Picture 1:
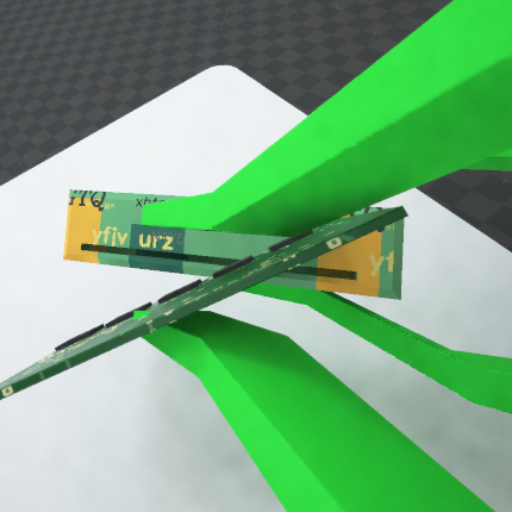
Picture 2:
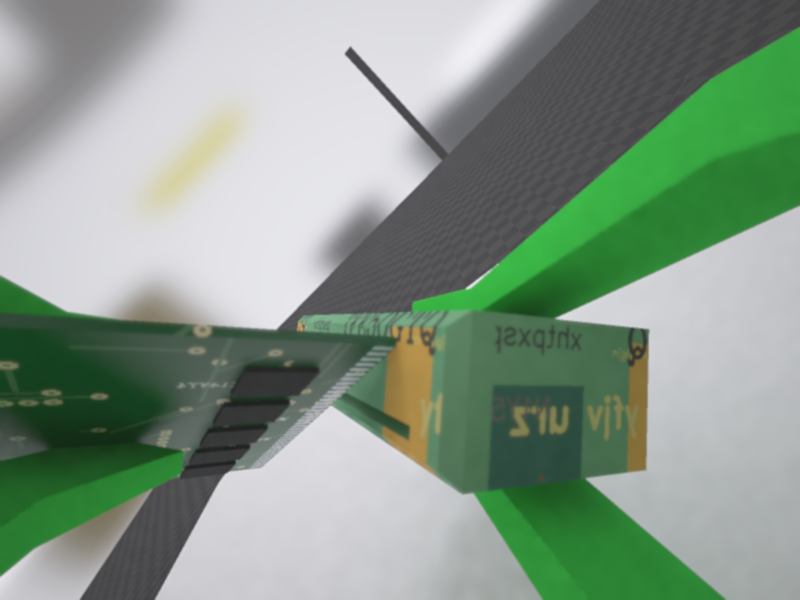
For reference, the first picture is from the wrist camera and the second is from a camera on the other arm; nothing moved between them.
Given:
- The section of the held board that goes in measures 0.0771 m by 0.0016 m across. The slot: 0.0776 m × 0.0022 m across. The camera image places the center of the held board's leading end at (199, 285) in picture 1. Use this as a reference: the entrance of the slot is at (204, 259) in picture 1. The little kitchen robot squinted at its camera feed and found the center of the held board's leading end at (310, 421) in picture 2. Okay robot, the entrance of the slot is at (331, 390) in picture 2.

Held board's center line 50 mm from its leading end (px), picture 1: (169, 313)
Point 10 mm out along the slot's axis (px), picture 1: (195, 260)
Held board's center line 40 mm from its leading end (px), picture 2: (84, 435)
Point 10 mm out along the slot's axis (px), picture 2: (287, 390)
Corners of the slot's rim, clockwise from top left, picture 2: (297, 367), (406, 424), (405, 439), (297, 374)
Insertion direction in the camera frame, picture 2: [0.90, 0.10, 0.43]
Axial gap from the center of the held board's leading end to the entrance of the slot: 4.5 mm
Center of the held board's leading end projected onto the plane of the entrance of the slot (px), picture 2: (329, 420)
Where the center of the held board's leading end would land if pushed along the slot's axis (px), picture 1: (202, 284)
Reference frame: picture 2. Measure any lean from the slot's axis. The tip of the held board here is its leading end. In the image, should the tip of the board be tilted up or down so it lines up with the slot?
down
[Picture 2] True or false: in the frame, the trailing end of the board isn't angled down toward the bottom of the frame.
False
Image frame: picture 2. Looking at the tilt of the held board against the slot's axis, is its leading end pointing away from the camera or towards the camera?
Away
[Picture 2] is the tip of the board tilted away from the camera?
yes
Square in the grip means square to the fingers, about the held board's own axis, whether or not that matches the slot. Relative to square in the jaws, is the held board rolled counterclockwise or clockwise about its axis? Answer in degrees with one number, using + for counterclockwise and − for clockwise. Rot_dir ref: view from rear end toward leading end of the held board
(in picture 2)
31
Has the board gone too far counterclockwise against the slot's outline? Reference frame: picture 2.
Yes
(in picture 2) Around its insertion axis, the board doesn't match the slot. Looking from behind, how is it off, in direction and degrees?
Counter-clockwise by 31°
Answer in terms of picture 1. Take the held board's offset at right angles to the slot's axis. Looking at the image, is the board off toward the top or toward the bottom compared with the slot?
It's off toward the bottom of the image.
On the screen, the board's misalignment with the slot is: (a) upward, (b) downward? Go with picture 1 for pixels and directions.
(b) downward
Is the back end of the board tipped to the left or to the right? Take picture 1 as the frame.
right
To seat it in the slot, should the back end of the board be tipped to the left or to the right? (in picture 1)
left
